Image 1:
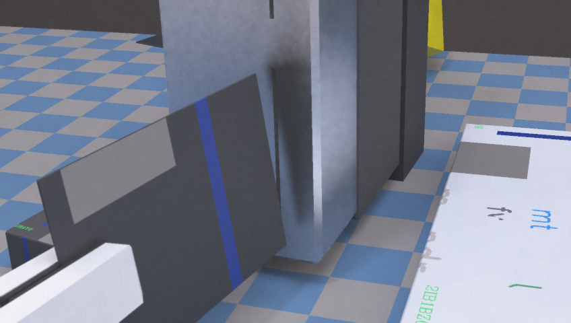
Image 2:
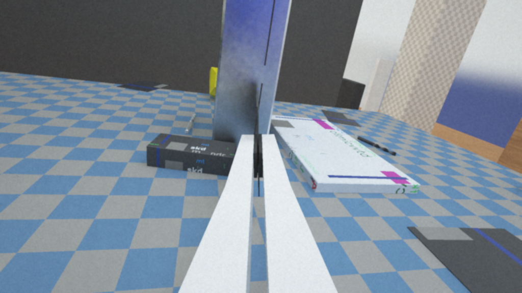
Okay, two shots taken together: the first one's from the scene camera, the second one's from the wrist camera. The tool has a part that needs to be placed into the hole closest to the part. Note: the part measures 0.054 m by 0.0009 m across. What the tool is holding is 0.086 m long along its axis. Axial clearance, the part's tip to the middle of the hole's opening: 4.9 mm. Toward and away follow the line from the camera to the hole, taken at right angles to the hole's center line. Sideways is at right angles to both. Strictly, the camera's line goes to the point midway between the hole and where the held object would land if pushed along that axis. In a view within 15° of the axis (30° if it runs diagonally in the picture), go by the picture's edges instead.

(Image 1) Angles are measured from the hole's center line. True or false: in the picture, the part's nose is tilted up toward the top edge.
False
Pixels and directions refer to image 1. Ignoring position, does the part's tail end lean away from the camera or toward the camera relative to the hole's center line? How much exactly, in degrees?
Away, 4 deg
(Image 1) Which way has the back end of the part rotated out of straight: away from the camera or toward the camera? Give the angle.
Away from the camera, 4°
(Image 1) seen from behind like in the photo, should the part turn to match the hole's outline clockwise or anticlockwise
clockwise
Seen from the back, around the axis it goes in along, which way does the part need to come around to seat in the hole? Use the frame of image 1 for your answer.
Clockwise
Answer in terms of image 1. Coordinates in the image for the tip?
[270, 161]
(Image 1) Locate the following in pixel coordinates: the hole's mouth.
[277, 155]
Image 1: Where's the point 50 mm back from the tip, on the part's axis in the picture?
[169, 229]
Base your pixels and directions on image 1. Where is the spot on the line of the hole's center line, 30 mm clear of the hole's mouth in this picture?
[233, 195]
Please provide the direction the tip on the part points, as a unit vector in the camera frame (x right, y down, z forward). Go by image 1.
[0.49, -0.34, 0.80]
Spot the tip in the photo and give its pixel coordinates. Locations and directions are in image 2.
[258, 115]
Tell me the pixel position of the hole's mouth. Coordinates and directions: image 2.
[257, 114]
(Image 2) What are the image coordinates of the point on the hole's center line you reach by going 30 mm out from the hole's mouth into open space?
[261, 124]
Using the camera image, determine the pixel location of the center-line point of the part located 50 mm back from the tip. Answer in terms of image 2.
[258, 134]
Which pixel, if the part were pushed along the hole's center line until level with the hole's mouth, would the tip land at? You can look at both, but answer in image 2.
[257, 114]
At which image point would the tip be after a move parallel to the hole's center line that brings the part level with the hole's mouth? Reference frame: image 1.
[277, 155]
